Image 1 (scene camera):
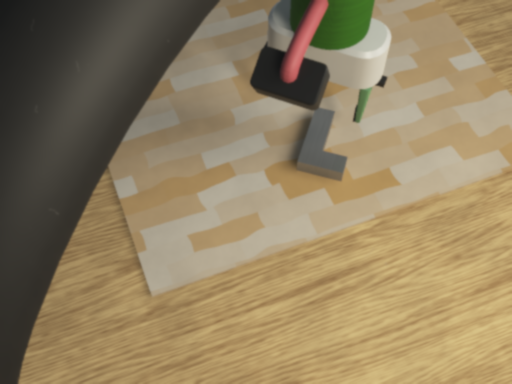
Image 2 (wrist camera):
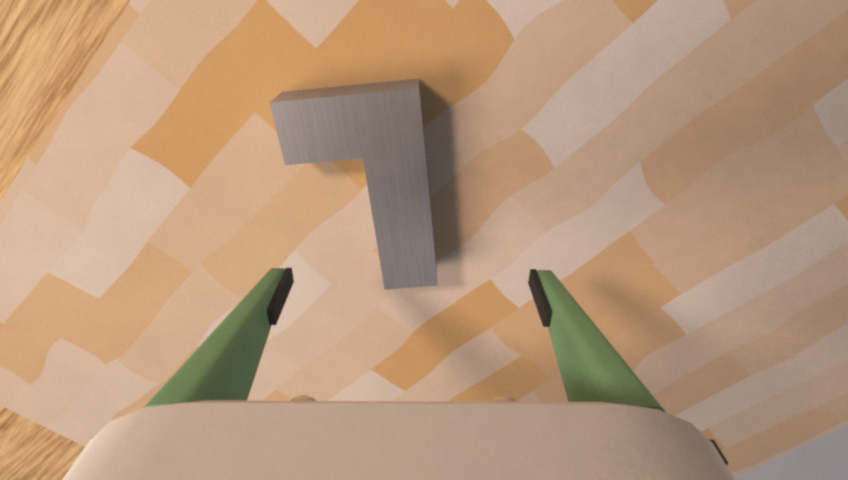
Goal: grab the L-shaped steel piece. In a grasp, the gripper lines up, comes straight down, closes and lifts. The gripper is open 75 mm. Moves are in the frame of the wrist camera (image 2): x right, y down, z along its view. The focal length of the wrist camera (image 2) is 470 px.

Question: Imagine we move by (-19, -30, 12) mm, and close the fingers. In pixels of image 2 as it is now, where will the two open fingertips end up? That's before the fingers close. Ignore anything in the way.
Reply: (248, 184) and (467, 186)

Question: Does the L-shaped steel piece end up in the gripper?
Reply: No

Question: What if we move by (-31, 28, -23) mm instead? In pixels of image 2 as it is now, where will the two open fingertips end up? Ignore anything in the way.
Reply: (155, 386) and (433, 387)

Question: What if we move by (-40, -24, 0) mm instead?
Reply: (166, 199) and (402, 201)
